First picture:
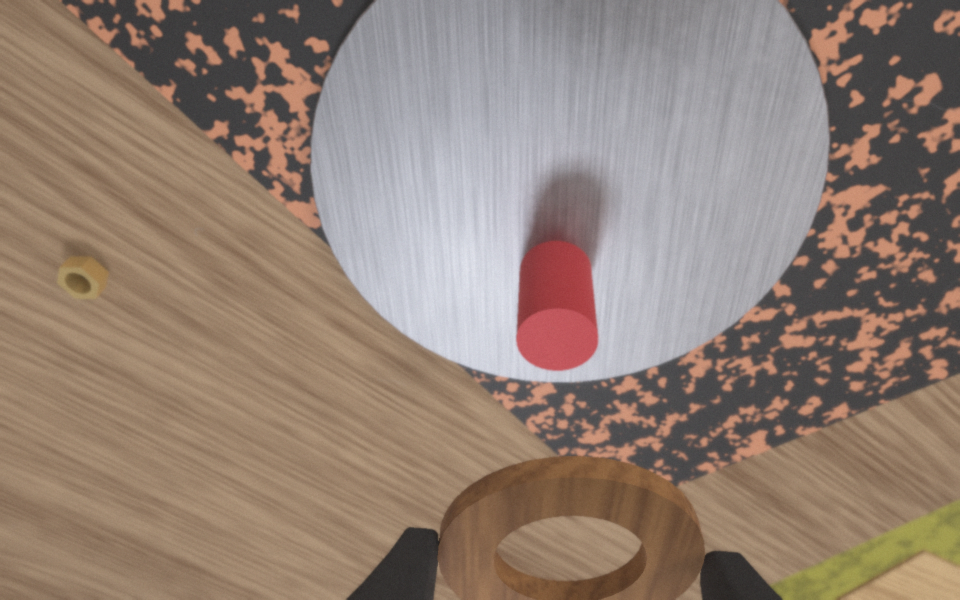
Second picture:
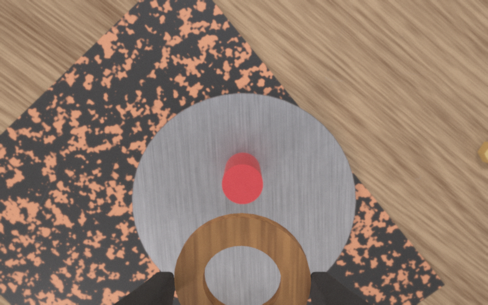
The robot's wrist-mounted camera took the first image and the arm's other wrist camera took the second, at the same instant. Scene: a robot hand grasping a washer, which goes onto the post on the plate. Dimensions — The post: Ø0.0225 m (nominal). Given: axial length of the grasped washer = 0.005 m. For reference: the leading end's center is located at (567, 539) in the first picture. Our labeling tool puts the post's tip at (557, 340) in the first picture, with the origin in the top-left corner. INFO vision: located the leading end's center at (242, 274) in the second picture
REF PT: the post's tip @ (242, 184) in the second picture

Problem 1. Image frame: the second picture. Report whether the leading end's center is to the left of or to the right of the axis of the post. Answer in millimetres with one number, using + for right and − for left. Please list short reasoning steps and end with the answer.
Leading end at (242, 274), post at (242, 184)
Gap along the axis ≈ 69.8 mm
Pushed straight on, it lands at (243, 206)
Its miss has a component of 0.8 px right
Scale that way ≈ 1.83 px/mm
Offset = 0.8 / 1.83 = 0.4 mm
Answer: +0.4

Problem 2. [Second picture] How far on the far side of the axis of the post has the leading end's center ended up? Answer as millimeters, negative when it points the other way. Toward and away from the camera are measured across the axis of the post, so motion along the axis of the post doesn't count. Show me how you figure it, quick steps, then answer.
The second picture: leading end at (242, 274), post at (242, 184)
The first picture: leading end at (567, 539), post at (557, 340)
Let g be the gap along the axis, d the offset away from the second picture's camera, and s the offset to the right in the second picture
s ≈ 0.5 mm
In the second picture it looks 31.6 mm out along the axis: 0.28 g + 0.96 d = 31.6
In the first picture it looks 35.9 mm out along the axis: 0.65 g - 0.75 d - 0.08 s = 35.9
Solving: g = 69.8 mm, d = 12.6 mm
Answer: +12.6

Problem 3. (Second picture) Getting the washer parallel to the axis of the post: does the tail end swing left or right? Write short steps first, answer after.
Leading end at (242, 274)
10 mm back along its center line: (241, 292)
If it were straight, that would be at (242, 291)
The difference has a component of 1.4 px left
At about 3.1 px/mm, that's 1.4 / 3.1 = 0.5 mm
Its tail end leans asin(0.5 / 10) = 3° that way, so its leading end points right
Answer: right

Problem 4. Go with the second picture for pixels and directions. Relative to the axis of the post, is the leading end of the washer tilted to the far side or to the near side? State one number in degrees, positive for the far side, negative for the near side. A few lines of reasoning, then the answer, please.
If it were straight, the washer would be seen about 31° from end-on
It's seen about 31° from end-on
Its tail end leans 31 - 31 = 0°
Answer: 0

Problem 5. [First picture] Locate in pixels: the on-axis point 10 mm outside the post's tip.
(557, 365)

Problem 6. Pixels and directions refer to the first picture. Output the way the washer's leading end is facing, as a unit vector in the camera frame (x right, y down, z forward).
[0.03, -0.60, 0.80]

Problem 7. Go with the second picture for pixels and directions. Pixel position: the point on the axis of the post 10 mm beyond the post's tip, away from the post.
(242, 189)

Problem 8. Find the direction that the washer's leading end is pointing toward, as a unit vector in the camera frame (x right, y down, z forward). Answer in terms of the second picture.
[0.05, -0.21, 0.98]

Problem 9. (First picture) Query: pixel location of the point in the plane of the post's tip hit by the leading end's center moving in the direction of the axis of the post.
(559, 304)
